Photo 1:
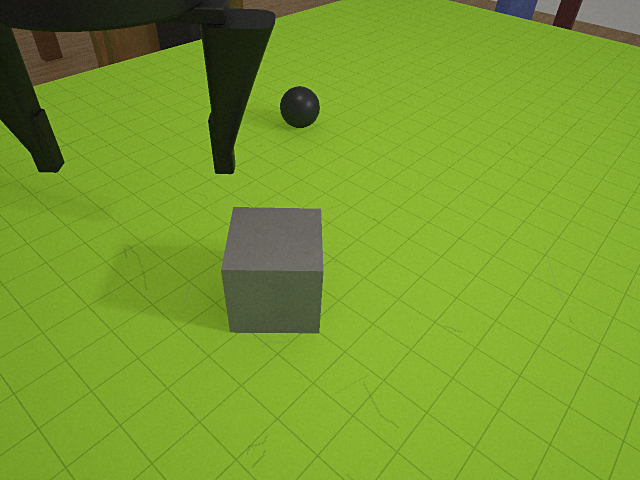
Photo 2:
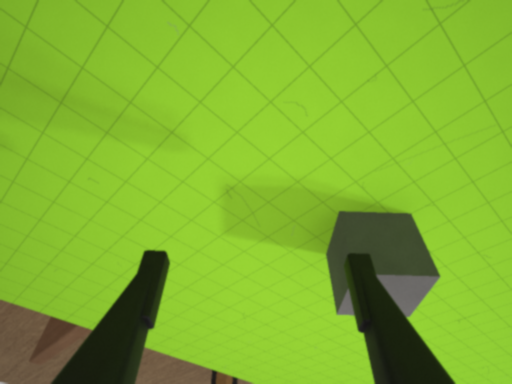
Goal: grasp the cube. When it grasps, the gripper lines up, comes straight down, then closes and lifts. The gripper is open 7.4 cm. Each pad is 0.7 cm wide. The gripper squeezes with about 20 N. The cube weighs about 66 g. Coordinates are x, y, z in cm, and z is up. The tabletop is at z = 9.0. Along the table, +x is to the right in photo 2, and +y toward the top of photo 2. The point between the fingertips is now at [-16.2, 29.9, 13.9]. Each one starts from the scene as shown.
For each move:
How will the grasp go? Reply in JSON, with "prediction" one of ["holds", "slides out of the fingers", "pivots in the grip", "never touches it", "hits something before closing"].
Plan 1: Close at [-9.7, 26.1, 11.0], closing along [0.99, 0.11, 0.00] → {"prediction": "holds"}
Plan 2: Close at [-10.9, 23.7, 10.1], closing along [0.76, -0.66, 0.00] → {"prediction": "slides out of the fingers"}
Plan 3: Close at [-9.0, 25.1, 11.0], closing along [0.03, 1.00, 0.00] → {"prediction": "holds"}
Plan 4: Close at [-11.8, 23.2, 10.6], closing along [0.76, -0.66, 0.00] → {"prediction": "slides out of the fingers"}
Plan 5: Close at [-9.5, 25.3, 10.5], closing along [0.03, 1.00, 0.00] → {"prediction": "holds"}
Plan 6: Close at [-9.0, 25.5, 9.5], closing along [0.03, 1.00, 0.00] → {"prediction": "holds"}
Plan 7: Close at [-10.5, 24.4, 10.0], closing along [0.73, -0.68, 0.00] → {"prediction": "slides out of the fingers"}
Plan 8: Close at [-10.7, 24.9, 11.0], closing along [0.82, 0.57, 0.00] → {"prediction": "hits something before closing"}
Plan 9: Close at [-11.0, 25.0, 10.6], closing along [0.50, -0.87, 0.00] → {"prediction": "slides out of the fingers"}
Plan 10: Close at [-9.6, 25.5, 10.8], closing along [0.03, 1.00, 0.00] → {"prediction": "holds"}
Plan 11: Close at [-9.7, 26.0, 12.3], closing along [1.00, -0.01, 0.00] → {"prediction": "holds"}
